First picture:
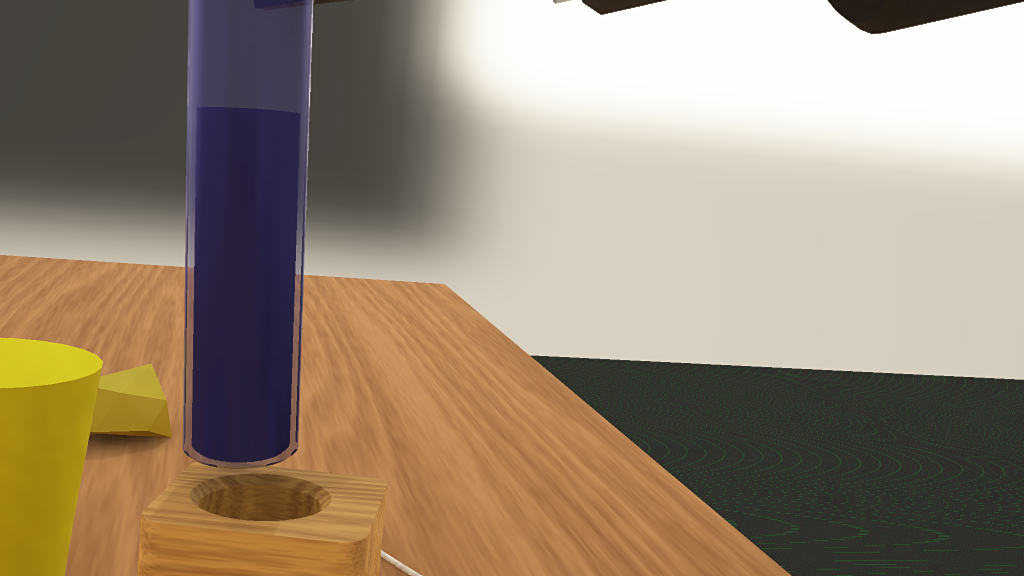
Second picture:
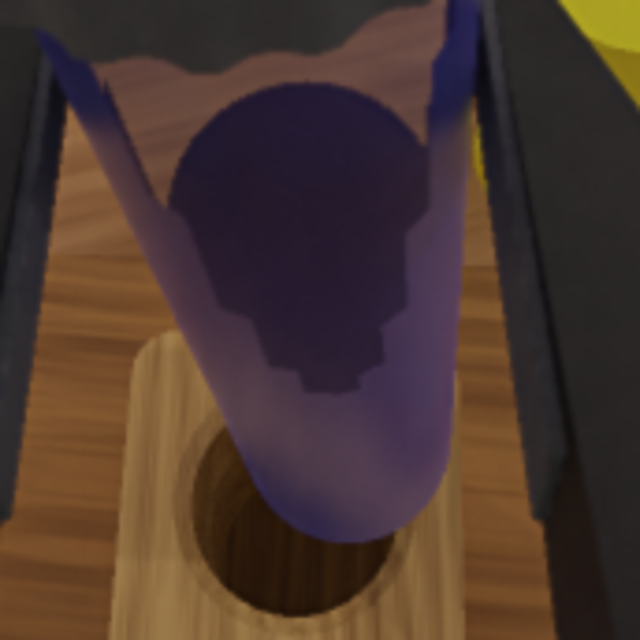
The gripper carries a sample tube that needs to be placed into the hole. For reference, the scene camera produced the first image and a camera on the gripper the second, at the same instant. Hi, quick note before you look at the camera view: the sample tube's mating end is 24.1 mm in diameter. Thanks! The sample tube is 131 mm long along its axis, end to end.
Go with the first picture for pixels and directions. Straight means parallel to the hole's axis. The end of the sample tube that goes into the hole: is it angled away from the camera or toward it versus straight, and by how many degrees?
Away from the camera, 2.4°

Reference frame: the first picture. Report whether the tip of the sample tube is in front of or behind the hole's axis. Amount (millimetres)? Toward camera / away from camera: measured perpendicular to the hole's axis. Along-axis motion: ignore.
behind, 7.5 mm

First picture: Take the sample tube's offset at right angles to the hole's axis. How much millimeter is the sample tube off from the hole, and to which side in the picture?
4.9 mm to the left

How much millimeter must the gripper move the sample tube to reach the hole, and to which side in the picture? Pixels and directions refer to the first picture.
4.9 mm to the right
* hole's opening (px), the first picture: [261, 496]
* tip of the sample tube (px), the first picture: [241, 450]
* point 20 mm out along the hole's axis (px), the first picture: [268, 403]
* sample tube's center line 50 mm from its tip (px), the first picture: [246, 220]
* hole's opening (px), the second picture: [294, 500]
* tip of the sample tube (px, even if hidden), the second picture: [347, 434]
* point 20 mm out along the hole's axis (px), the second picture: [289, 471]
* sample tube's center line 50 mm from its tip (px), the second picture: [321, 300]
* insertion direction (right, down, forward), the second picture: [0.04, 0.49, 0.87]
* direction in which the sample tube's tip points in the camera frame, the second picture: [0.09, 0.52, 0.85]
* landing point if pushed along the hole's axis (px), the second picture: [347, 446]
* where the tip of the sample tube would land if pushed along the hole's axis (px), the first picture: [238, 483]

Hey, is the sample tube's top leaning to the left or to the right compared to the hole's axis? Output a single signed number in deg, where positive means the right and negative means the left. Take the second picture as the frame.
-2.8

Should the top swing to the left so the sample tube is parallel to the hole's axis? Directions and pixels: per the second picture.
no
